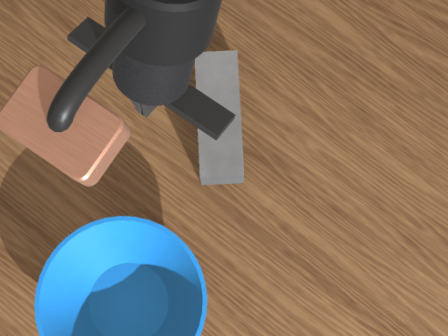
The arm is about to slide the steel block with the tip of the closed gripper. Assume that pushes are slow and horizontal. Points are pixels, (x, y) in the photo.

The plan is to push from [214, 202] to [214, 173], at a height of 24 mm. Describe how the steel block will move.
It slides along with almost no turn.
